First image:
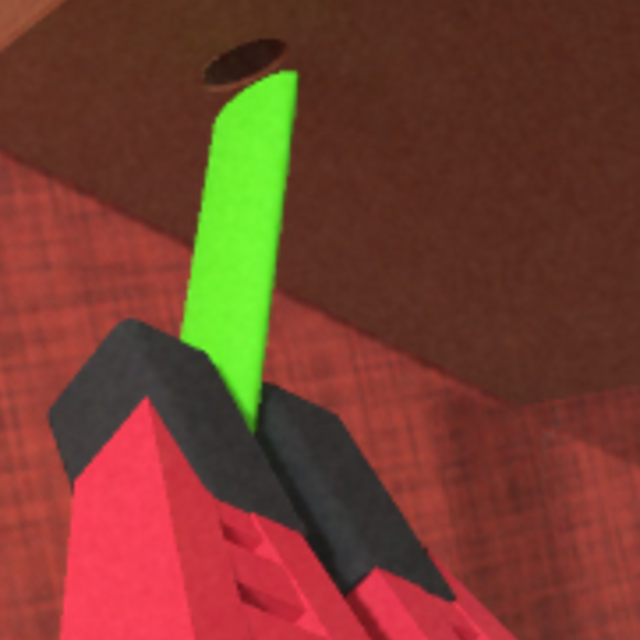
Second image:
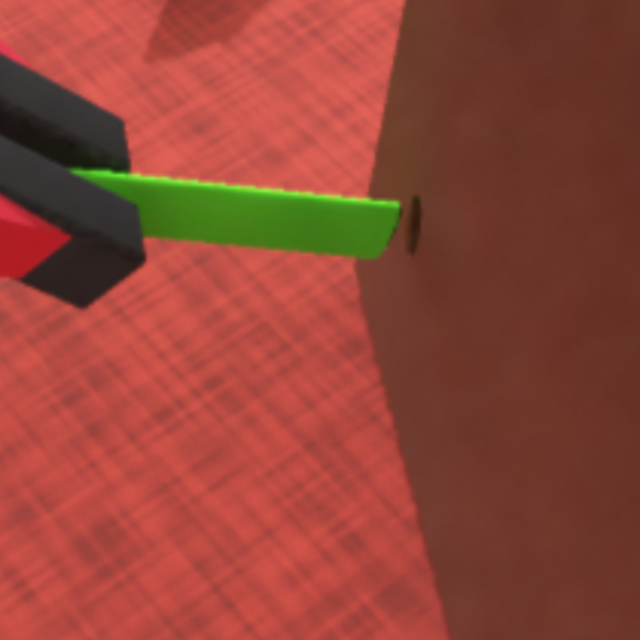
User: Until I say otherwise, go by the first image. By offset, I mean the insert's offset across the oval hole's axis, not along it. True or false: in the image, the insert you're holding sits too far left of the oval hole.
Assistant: False
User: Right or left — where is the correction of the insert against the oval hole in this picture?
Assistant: Left
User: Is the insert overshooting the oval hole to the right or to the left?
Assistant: right
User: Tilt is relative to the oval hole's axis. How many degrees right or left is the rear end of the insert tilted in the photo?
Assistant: 4° right.
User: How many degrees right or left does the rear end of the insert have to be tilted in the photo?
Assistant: 4° left.
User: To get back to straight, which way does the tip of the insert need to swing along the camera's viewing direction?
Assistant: Toward the camera
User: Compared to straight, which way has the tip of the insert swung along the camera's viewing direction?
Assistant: Away from the camera
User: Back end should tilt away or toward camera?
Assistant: away
